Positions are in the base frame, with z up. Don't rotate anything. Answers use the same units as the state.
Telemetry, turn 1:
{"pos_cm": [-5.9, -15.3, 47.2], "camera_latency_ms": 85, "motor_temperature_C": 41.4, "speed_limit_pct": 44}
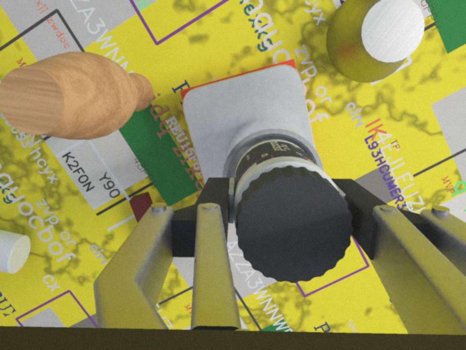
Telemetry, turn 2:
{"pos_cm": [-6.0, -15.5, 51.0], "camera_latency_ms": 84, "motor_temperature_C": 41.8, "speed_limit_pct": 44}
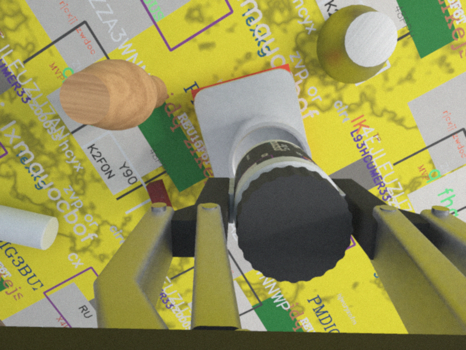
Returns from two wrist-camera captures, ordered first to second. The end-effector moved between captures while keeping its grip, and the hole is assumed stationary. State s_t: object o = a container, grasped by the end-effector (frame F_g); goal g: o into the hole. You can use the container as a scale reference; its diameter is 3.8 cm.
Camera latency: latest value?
84 ms
